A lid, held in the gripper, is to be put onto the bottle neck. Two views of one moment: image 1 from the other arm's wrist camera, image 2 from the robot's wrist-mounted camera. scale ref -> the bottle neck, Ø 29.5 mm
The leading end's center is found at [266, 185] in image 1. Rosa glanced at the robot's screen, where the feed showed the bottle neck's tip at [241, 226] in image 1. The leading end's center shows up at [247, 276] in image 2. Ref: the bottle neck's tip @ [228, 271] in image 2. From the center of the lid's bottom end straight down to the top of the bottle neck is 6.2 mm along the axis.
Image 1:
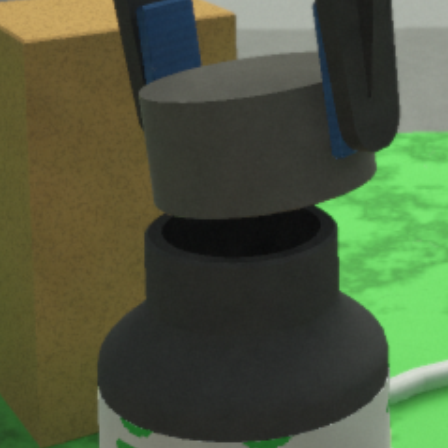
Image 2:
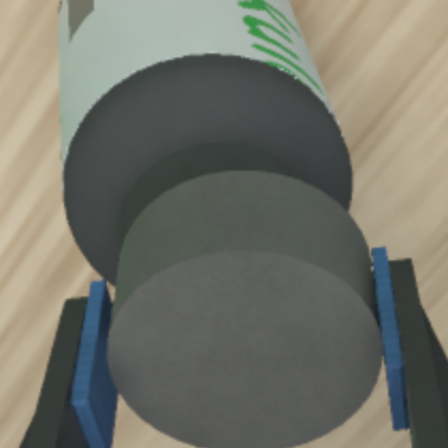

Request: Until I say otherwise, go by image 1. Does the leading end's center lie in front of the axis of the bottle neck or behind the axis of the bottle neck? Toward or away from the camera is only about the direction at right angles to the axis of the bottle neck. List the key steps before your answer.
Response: Image 1: leading end at [266, 185], bottle neck at [241, 226]
Image 2: leading end at [247, 276], bottle neck at [228, 271]
Let g be the gap along the axis, d the offset away from image 1's camera, and s the offset to the right in image 1
s ≈ 3.9 mm
In image 1 it looks 6.0 mm out along the axis: 0.94 g + 0.35 d = 6.0
In image 2 it looks 1.1 mm out along the axis: 0.59 g - 0.6 d - 0.54 s = 1.1
Solving: g = 6.1 mm, d = 0.7 mm
Answer: behind

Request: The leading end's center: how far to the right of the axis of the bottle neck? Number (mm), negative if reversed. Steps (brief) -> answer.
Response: Leading end at [266, 185], bottle neck at [241, 226]
Gap along the axis ≈ 6.2 mm
Pushed straight on, it lands at [267, 223]
Its miss has a component of 25.7 px to the right
Scale that way ≈ 6.57 px/mm
Offset = 25.7 / 6.57 = 3.9 mm
Answer: 3.9

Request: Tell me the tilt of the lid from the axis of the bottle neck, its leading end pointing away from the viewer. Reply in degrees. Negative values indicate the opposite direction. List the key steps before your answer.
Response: If it were straight, the lid would be seen about 71° from end-on
It's seen about 76° from end-on
Its rear end leans 76 - 71 = 5° away from the viewer, so its leading end points toward the viewer
Answer: -5

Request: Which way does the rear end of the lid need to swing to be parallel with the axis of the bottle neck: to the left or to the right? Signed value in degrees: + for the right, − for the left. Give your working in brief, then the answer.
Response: Leading end at [266, 185]
10 mm back along its center line: [257, 120]
If it were straight, that would be at [265, 121]
The difference has a component of 7.5 px to the left
At about 6.61 px/mm, that's 7.5 / 6.61 = 1.1 mm
Its rear end leans asin(1.1 / 10) = 6° that way, so its leading end points to the right
Answer: 6

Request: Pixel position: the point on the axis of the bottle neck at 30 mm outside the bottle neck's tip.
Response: [237, 34]

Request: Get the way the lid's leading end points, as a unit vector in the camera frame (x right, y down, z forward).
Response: [0.13, 0.99, 0.06]

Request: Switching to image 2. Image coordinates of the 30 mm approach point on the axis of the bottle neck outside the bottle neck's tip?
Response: [258, 415]

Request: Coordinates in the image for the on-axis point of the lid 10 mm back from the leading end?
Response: [246, 324]

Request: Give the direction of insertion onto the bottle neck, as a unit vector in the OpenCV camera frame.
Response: [-0.21, -0.64, 0.74]

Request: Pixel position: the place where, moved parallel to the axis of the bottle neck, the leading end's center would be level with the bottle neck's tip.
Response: [241, 250]
